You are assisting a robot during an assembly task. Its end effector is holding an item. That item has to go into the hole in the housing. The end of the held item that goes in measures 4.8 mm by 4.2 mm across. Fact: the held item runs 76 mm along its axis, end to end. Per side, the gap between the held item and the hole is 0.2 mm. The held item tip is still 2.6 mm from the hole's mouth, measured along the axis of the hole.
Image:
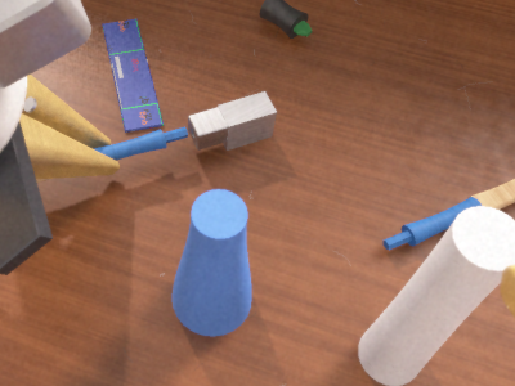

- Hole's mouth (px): (192, 133)
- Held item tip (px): (186, 132)
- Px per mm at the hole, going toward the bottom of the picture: 2.3
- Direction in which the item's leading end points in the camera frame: [0.94, -0.28, 0.20]
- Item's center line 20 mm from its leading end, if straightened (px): (143, 145)
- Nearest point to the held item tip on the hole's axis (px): (187, 134)
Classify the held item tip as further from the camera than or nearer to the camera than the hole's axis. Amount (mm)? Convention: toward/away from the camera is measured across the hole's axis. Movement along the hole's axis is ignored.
Unclear from this view: somewhere between 6.0 mm nearer and 5.0 mm further. A closer look or another angle would help.
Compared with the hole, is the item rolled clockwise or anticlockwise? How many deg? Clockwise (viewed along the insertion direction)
Can't tell exactly from this view: probably between 7° anticlockwise and 62° anticlockwise. A closer look or another angle would help.
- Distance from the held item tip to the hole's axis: 1.3 mm
